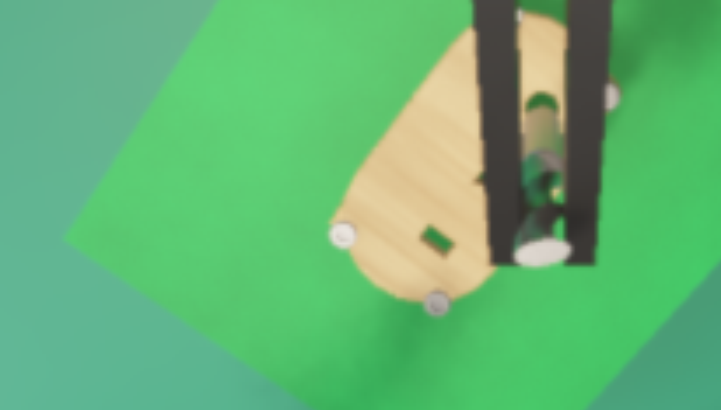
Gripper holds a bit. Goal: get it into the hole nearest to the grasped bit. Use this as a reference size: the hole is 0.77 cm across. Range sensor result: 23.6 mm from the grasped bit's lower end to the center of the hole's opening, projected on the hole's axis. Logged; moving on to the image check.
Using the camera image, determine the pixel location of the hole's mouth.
(542, 109)
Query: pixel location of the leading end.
(542, 126)
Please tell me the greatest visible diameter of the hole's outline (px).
37 px
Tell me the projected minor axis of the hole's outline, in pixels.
36 px
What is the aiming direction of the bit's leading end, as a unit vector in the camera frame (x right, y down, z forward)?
[0.00, -0.44, 0.90]
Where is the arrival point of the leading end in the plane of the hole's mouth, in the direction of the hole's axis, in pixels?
(541, 102)
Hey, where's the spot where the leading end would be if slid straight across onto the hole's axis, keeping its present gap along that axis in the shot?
(542, 133)
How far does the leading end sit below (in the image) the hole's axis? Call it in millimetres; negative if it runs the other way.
-1.5
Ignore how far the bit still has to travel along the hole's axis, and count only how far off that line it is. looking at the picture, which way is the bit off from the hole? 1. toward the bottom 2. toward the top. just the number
2
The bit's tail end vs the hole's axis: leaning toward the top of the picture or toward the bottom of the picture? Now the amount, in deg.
0 deg
